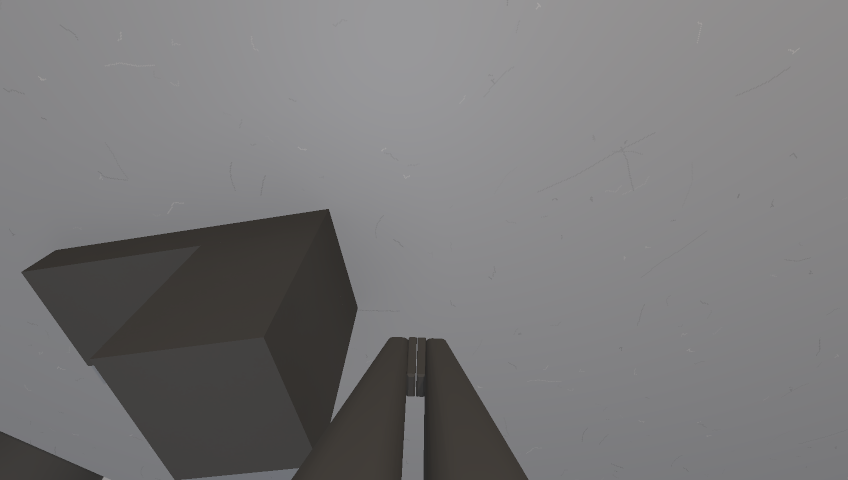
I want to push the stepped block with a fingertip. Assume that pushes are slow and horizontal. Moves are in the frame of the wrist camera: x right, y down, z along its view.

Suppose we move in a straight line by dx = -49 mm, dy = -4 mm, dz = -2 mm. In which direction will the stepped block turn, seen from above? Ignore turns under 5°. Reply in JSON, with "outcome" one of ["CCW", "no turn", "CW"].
{"outcome": "CCW"}

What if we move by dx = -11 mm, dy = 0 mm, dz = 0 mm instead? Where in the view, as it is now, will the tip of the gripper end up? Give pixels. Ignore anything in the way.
(376, 347)

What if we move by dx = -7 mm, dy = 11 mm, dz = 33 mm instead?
(398, 354)
